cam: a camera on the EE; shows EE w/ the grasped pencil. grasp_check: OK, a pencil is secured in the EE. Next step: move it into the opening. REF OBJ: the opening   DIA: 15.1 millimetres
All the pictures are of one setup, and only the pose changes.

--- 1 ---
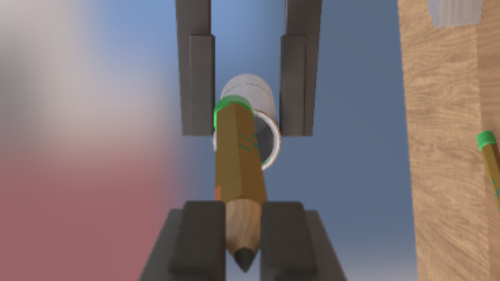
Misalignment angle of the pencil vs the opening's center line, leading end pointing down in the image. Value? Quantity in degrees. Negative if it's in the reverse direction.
-1
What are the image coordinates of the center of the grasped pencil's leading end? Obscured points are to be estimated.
x=233, y=113
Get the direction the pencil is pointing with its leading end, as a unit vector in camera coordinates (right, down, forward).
[-0.02, -0.37, 0.93]

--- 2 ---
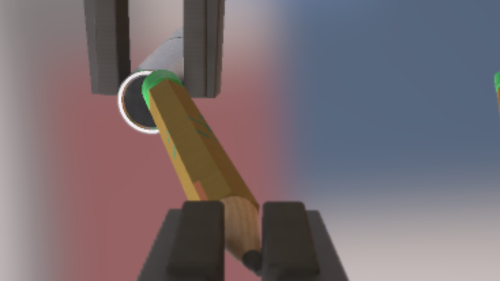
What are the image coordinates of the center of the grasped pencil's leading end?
x=161, y=88
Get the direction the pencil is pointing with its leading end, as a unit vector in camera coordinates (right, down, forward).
[-0.21, -0.42, 0.88]

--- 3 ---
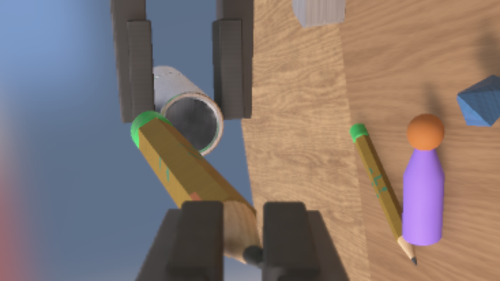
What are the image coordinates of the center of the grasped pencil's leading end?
x=150, y=130
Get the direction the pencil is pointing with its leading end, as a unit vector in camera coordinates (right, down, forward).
[-0.24, -0.32, 0.92]

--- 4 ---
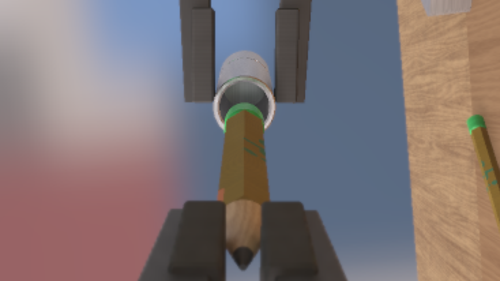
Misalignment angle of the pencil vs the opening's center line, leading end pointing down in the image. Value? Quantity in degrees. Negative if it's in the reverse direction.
0
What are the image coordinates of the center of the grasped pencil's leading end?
x=244, y=121
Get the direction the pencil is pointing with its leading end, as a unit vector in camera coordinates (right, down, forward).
[0.01, -0.34, 0.94]

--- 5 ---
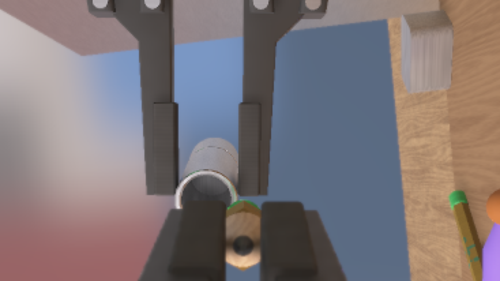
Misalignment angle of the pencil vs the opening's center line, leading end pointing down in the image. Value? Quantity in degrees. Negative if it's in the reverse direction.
11
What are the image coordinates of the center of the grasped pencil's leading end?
x=243, y=218
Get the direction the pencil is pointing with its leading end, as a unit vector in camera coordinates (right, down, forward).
[0.01, -0.08, 1.00]

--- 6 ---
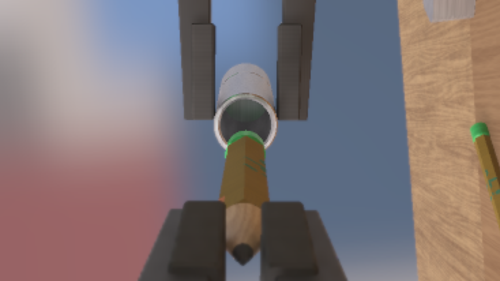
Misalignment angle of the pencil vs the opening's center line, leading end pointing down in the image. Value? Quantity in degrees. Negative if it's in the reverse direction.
4
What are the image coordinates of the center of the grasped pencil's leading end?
x=245, y=149
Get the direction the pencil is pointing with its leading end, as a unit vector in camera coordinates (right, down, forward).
[0.02, -0.27, 0.96]

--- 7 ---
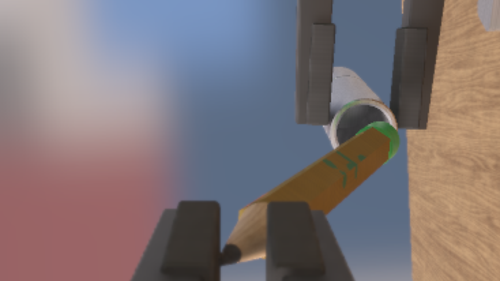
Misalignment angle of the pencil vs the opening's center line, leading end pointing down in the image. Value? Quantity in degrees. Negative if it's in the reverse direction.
2
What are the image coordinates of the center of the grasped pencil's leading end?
x=380, y=140
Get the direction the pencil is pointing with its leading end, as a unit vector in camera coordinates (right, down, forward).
[0.37, -0.28, 0.88]

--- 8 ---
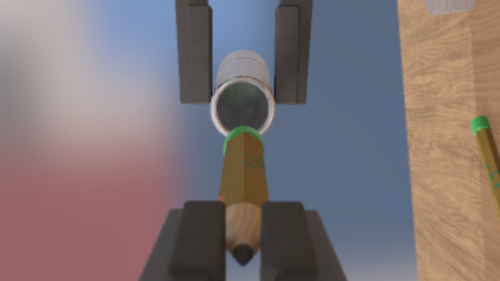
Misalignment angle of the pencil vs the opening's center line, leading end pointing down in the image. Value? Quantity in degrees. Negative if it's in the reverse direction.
4
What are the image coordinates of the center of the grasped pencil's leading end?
x=244, y=144
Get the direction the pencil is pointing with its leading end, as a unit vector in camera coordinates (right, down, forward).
[0.01, -0.28, 0.96]
